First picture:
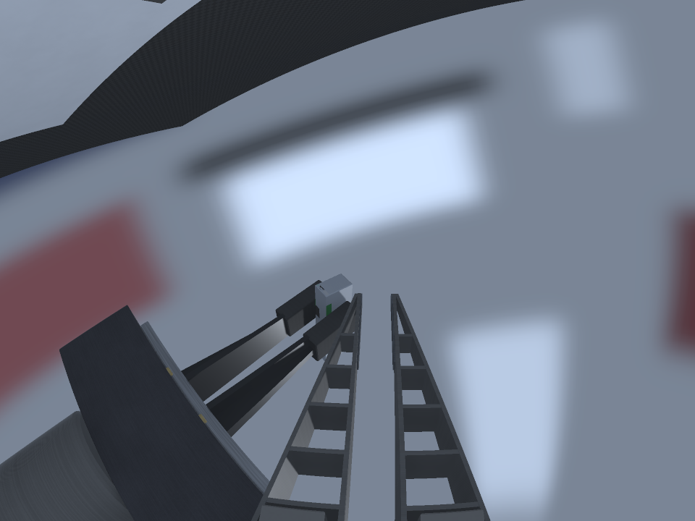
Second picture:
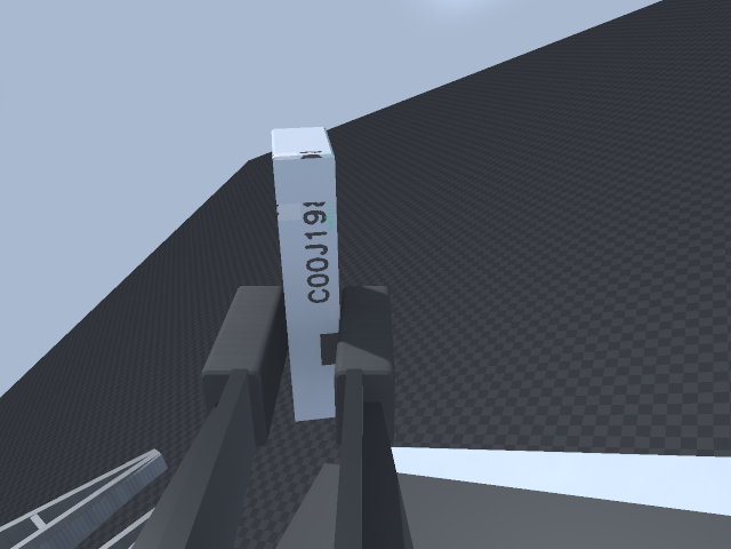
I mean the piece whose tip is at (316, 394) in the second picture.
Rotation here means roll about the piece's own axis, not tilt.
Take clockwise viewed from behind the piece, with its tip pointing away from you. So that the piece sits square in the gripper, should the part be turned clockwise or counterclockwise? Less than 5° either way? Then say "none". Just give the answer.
Clockwise
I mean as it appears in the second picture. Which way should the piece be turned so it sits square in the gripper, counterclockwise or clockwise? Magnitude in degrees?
9.0° clockwise
